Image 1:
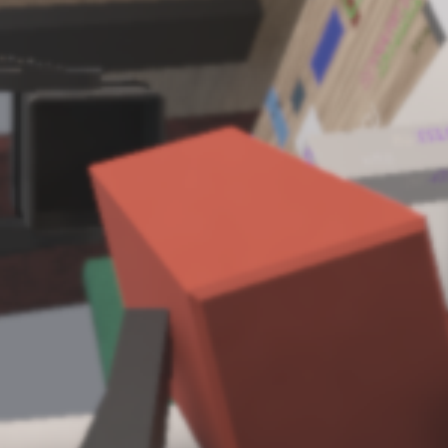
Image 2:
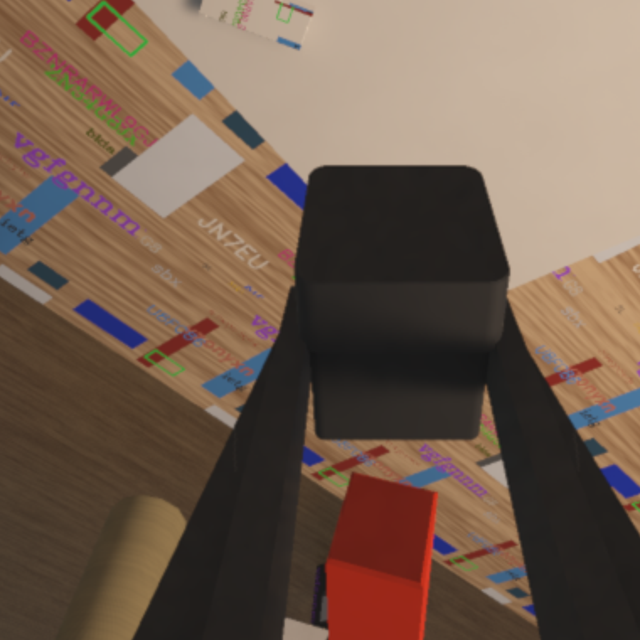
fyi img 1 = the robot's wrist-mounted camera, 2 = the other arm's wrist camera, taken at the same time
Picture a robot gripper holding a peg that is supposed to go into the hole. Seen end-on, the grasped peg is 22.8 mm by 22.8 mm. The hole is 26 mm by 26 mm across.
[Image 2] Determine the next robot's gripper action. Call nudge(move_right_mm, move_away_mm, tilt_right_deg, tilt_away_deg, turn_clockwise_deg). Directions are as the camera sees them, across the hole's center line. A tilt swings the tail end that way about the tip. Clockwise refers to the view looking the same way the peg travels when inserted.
nudge(1.3, -4.8, 1, 1, 14)

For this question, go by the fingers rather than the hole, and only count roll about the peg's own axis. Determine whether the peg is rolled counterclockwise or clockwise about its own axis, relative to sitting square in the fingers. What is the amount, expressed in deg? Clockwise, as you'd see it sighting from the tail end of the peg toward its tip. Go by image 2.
14° counterclockwise

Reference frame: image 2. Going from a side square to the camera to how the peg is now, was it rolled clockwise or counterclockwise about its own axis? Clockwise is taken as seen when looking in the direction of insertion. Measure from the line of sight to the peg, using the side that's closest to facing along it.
Counterclockwise

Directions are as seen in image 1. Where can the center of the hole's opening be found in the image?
(98, 163)

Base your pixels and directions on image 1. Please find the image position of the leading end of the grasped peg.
(177, 216)

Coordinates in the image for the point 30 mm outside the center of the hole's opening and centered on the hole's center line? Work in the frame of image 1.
(119, 184)

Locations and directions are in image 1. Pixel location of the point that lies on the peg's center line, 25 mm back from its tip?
(213, 252)

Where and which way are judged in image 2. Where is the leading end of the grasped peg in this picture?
(384, 523)

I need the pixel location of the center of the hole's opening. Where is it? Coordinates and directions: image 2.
(394, 372)

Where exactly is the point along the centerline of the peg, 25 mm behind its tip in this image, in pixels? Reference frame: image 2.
(382, 580)

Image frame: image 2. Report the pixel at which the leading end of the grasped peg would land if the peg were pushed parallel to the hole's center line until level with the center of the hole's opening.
(388, 352)

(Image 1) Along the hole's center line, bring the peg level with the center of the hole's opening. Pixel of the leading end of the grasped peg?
(121, 168)

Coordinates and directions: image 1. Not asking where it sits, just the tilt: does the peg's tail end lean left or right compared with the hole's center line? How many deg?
1° left

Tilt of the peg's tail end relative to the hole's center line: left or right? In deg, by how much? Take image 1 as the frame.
1° left
